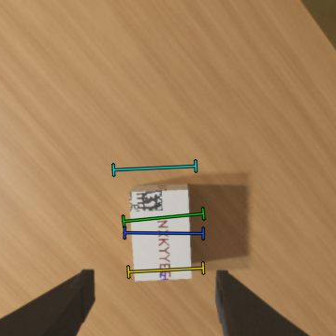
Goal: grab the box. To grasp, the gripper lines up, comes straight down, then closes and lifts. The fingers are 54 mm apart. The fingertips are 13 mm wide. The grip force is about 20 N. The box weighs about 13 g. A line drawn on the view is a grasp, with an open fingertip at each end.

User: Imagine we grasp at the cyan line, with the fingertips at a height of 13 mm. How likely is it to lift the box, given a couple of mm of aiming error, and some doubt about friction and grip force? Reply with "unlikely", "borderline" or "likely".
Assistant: unlikely
